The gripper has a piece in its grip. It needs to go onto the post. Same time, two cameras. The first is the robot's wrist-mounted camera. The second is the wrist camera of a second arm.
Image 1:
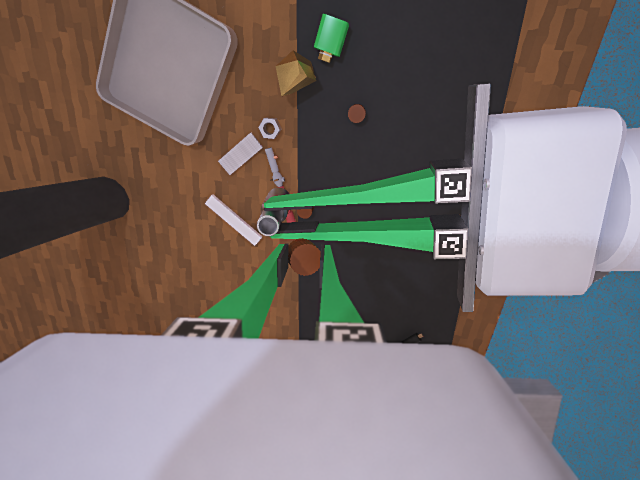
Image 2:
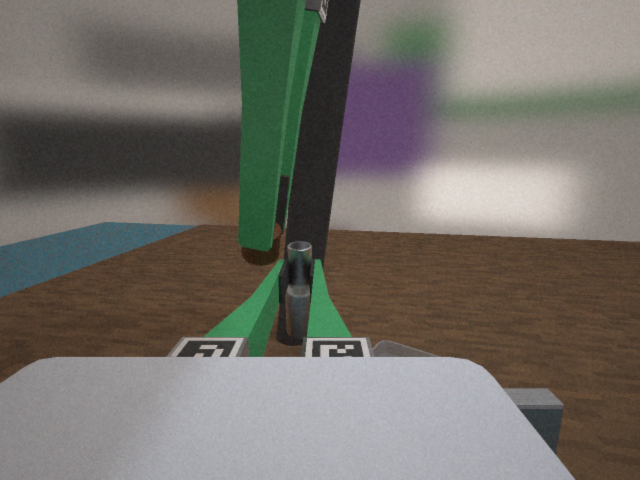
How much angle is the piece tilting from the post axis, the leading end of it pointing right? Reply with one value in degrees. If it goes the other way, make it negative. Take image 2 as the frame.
-6.1

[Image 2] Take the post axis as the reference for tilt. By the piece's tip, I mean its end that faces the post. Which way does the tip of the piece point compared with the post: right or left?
Left

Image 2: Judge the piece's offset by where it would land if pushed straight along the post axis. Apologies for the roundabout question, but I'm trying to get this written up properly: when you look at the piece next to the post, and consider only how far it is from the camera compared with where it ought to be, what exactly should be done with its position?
Move it farther from the camera

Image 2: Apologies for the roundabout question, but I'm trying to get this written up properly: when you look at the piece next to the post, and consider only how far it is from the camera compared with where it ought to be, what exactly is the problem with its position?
It's too close to the camera

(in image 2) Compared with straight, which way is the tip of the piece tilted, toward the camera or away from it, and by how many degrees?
Away from the camera, 17.5°

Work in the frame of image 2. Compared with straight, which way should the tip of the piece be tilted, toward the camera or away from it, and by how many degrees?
Toward the camera, 17.5°
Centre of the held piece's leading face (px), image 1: [300, 253]
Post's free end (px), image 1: [267, 226]
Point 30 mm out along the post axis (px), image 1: [258, 249]
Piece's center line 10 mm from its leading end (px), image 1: [304, 258]
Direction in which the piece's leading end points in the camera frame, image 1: [-0.27, -0.20, 0.94]
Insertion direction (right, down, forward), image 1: [0.00, -0.38, 0.92]
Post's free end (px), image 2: [299, 245]
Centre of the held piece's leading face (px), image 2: [260, 253]
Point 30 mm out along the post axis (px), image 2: [297, 187]
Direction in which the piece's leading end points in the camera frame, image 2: [-0.15, 0.79, 0.60]
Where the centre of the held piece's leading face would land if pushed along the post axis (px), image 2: [261, 258]
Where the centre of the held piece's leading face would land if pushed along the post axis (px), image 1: [301, 251]

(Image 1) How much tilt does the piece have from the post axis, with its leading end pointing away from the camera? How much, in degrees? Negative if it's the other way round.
14.2

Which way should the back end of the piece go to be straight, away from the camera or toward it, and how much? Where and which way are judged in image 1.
Away from the camera, 14.2 degrees.

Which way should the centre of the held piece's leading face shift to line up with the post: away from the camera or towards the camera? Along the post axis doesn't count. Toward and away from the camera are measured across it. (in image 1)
Towards

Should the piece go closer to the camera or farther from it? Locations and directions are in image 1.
Closer
